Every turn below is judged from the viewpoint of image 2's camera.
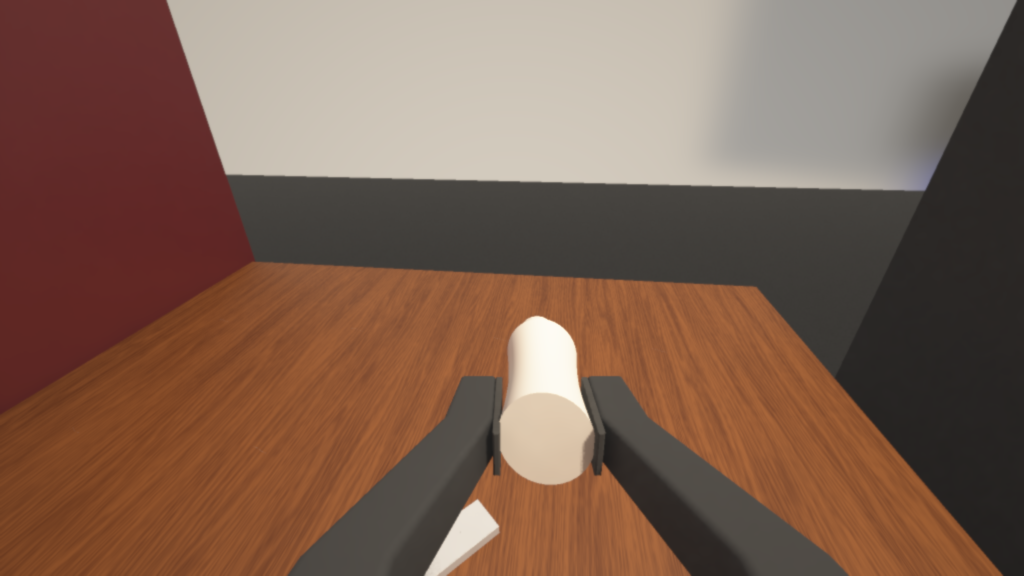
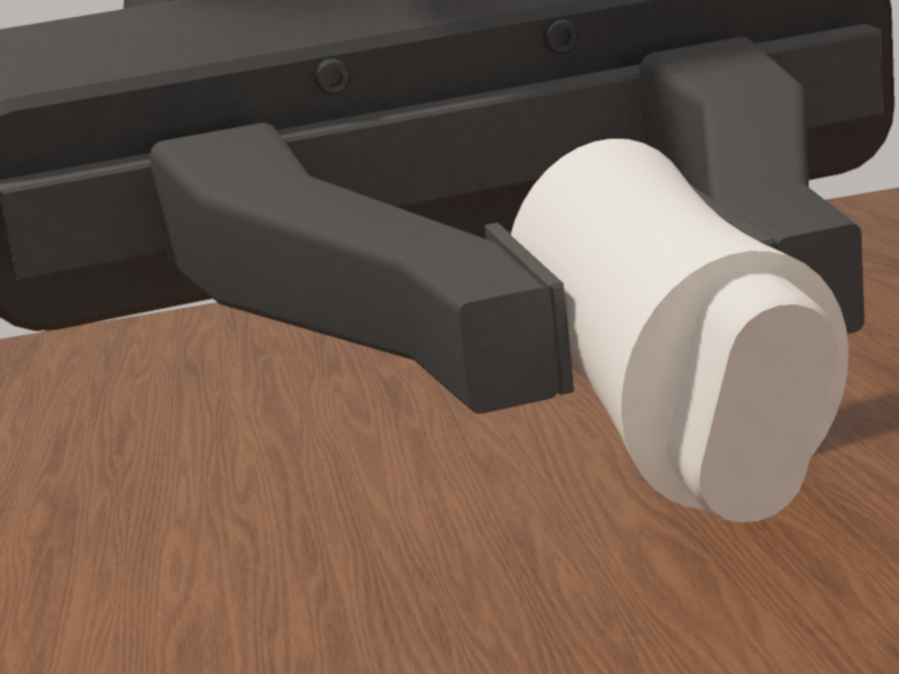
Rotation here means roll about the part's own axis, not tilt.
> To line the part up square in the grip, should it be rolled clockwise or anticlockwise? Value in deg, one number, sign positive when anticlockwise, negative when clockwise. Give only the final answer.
18
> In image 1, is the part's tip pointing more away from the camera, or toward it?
away
